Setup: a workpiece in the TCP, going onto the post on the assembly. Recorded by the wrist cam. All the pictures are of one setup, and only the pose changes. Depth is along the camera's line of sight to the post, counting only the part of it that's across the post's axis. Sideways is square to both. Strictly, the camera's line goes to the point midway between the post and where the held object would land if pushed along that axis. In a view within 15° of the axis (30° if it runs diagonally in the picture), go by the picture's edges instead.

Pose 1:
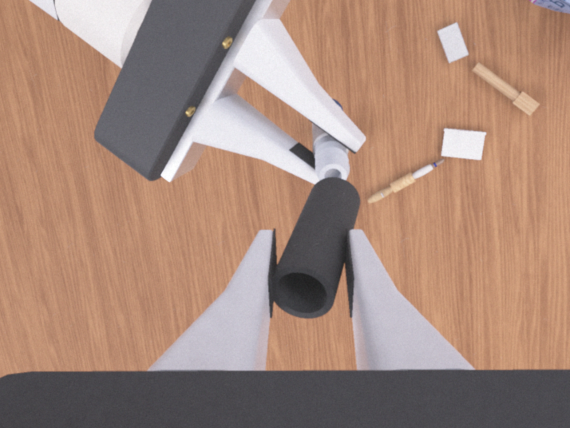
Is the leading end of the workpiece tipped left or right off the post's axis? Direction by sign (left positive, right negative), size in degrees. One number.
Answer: -12.8

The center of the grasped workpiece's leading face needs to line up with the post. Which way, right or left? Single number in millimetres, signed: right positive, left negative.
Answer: 0.0

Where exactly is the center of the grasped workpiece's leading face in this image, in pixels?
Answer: (335, 199)

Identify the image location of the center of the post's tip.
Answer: (333, 176)

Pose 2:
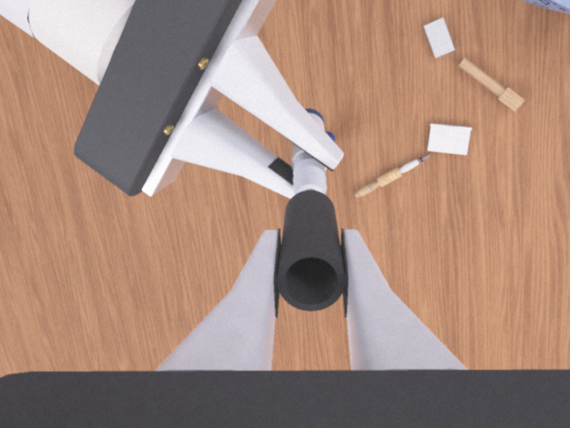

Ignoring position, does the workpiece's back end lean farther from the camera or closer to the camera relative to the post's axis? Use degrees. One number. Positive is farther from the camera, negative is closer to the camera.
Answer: -13.7

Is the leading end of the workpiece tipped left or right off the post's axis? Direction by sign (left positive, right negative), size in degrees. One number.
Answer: -0.2

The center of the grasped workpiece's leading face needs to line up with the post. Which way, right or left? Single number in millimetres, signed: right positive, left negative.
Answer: 0.1

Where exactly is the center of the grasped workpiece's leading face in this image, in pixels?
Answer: (310, 213)

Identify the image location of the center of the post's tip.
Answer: (310, 195)

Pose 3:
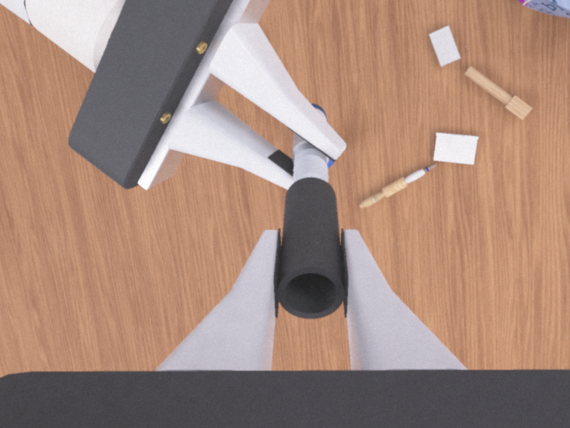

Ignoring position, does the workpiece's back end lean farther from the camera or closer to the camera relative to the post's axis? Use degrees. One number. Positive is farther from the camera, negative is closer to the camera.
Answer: 0.0

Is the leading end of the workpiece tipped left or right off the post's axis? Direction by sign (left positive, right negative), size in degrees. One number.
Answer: 0.0

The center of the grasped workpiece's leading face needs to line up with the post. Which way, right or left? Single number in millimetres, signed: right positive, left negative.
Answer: 0.0

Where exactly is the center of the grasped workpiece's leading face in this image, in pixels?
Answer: (310, 199)

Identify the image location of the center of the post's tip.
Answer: (310, 185)

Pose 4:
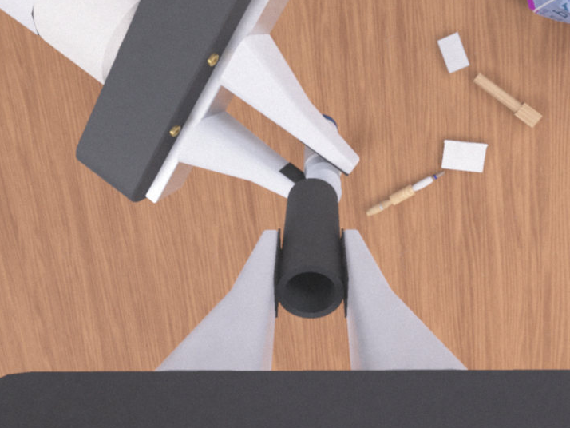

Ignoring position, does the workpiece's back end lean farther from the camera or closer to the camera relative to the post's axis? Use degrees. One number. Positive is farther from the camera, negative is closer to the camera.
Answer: -0.6

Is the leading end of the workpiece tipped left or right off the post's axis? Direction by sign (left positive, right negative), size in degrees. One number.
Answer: -0.6

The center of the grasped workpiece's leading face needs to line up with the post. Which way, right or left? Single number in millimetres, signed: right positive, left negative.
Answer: 4.2

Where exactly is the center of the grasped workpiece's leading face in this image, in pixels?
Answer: (312, 200)

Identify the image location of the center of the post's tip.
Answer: (323, 200)

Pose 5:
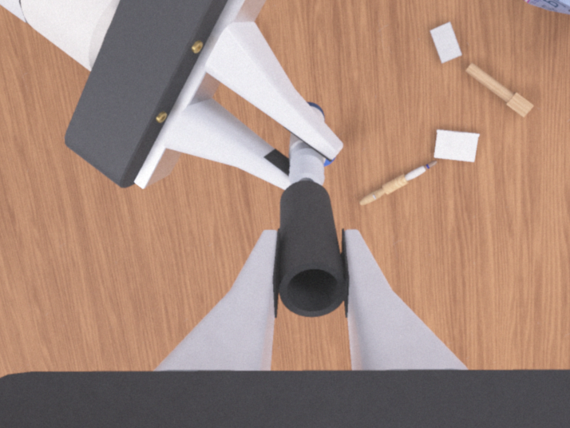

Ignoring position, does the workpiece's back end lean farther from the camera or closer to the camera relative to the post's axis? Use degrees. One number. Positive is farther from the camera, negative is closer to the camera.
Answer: -3.6

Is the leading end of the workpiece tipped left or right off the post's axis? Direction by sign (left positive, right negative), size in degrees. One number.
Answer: 3.2

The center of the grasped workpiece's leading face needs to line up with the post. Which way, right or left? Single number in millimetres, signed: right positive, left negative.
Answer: 0.3

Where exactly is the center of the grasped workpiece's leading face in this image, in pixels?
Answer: (305, 202)

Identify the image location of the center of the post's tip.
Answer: (306, 185)

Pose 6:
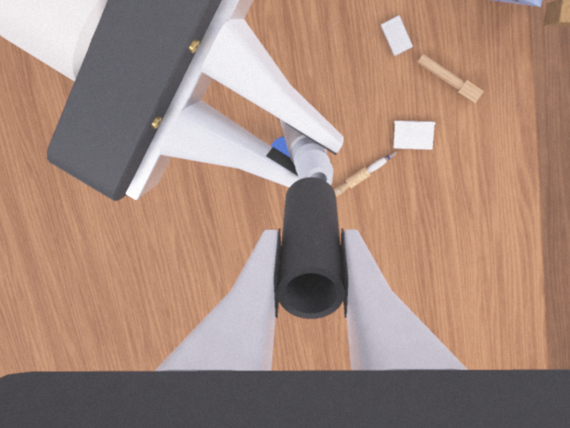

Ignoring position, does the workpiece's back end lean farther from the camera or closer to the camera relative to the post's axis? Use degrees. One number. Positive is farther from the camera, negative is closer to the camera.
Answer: -2.8

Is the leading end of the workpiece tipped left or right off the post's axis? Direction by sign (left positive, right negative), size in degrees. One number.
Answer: -8.3

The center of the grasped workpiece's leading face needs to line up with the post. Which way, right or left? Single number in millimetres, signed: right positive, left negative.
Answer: 4.9

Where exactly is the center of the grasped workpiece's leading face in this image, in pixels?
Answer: (310, 199)

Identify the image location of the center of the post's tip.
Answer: (318, 180)

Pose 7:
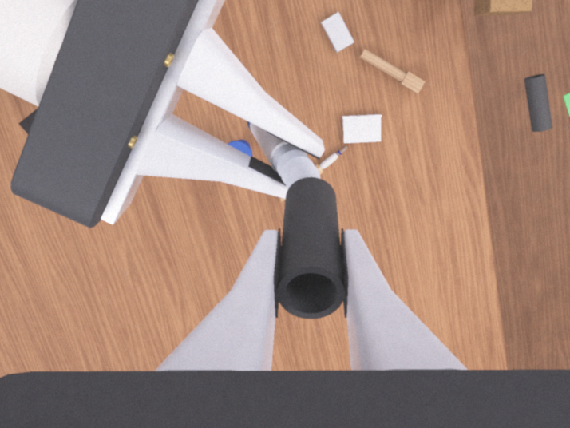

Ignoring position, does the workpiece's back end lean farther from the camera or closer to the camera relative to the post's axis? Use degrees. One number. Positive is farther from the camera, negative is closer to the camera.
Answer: -9.5

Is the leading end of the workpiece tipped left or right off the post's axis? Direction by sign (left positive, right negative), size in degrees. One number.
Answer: -15.6

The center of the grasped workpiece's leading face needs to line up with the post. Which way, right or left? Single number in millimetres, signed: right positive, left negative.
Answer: 1.6

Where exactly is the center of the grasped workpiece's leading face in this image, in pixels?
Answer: (310, 199)

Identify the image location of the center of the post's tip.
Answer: (307, 186)

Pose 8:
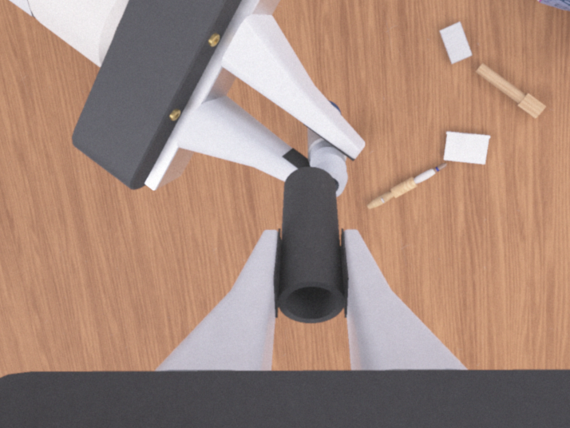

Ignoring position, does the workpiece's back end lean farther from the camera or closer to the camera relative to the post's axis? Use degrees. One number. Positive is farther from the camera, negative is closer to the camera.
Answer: 10.2

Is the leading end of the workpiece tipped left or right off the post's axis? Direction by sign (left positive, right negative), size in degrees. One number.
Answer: 0.1

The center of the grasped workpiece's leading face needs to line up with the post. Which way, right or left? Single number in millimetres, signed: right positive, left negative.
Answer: 7.2

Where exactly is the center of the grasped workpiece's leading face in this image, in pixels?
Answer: (309, 186)

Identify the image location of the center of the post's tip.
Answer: (329, 185)
